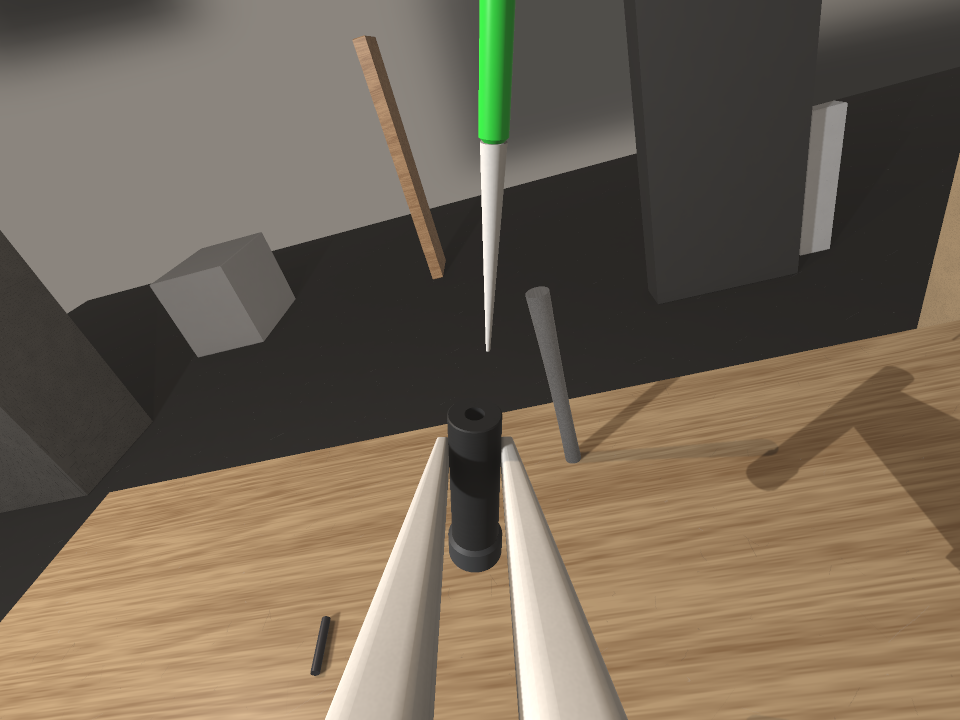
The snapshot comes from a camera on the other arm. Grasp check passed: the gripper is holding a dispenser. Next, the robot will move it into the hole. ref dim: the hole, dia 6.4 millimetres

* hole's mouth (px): [474, 413]
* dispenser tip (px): [488, 350]
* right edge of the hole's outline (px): [485, 413]
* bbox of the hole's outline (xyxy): [464, 407, 484, 420]
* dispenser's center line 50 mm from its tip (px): [493, 165]
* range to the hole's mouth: 15.3 cm
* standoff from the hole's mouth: 24.2 mm
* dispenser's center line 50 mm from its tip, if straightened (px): [490, 161]
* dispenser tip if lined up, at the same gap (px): [474, 347]
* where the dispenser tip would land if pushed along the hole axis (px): [487, 417]
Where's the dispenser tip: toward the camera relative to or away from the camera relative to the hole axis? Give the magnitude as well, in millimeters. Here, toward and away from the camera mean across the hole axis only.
toward, 1.6 mm
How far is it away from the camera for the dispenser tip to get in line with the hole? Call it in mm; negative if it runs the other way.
1.6
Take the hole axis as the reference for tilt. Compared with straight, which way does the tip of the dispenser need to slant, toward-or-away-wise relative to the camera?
Toward the camera
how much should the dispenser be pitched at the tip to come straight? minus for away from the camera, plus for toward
+3.6°
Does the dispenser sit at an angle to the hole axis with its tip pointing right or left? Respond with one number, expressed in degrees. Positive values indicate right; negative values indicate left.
-0.6
